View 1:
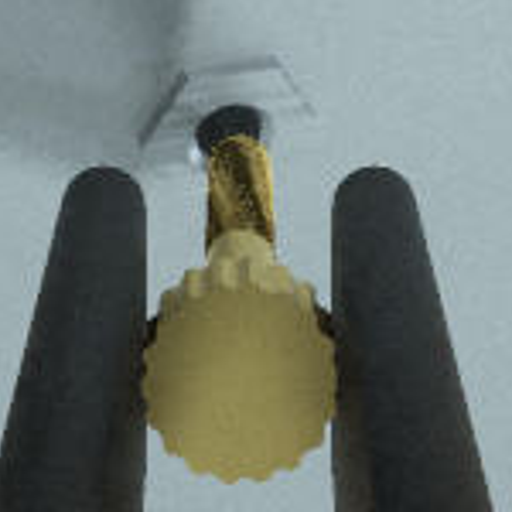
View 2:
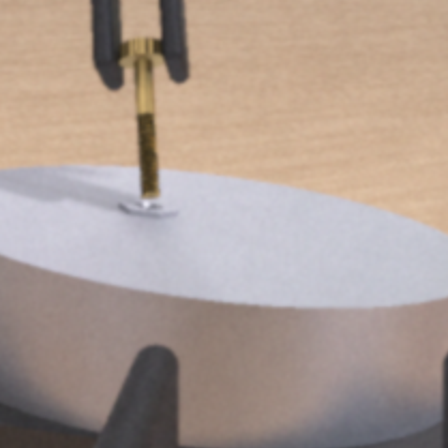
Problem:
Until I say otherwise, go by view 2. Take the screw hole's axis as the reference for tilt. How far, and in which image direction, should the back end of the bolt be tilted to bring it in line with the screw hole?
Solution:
11° to the right
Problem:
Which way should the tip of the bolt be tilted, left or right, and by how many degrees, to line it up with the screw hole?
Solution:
Left, 11 degrees
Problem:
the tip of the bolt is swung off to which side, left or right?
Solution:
right
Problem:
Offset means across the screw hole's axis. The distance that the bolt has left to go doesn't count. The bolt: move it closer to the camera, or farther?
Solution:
Farther
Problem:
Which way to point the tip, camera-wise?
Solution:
Away from the camera.
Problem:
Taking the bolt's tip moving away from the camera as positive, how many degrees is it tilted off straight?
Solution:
-25°
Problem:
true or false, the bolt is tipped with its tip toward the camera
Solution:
true
